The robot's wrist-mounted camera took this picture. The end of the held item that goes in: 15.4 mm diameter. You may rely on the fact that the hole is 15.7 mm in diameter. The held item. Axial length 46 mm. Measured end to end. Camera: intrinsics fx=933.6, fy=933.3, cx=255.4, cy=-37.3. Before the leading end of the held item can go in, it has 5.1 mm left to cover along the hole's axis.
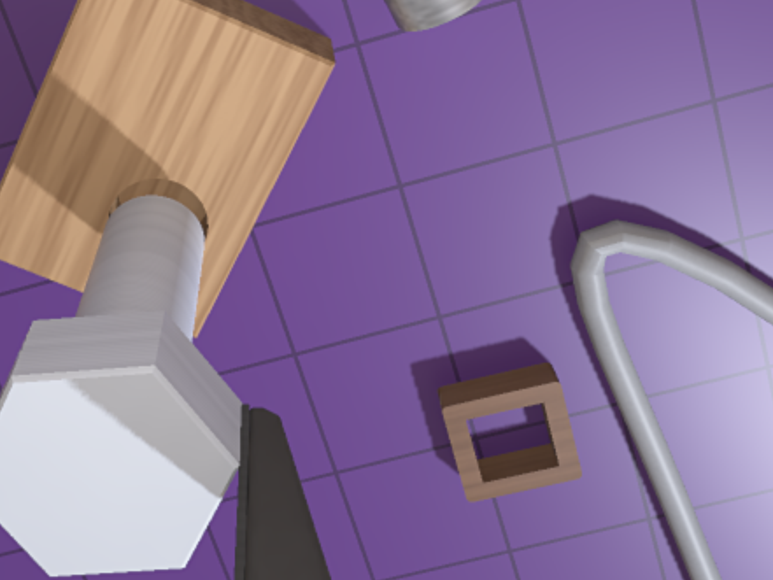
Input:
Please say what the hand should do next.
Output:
It's lined up and straight, so slide it straight in.
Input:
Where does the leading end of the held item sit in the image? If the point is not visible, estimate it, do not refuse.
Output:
(153, 241)
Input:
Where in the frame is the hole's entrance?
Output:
(158, 224)
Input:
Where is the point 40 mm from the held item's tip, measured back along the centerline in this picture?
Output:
(108, 438)
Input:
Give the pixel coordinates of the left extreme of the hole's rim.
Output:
(108, 213)
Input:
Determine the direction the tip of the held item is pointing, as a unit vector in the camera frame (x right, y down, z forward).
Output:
[0.02, -0.25, 0.97]
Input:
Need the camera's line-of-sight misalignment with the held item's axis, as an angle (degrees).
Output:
32°
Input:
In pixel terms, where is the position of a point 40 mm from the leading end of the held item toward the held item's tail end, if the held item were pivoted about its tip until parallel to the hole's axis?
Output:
(109, 438)
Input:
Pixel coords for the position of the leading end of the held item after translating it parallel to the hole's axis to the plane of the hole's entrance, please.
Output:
(157, 223)
